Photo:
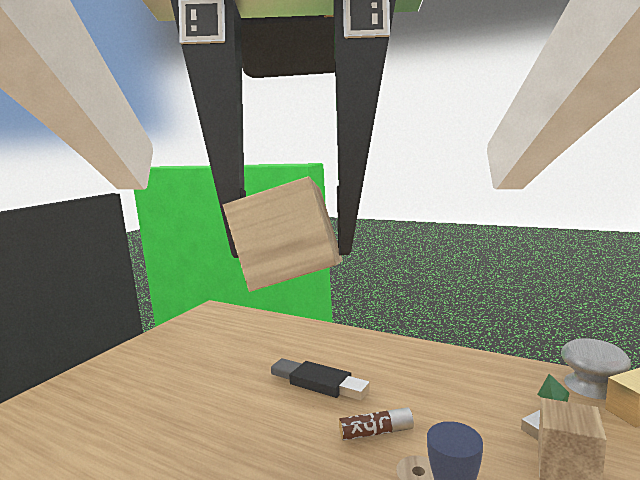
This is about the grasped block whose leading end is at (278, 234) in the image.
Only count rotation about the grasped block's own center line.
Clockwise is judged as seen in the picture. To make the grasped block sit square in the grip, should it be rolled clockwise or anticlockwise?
Clockwise
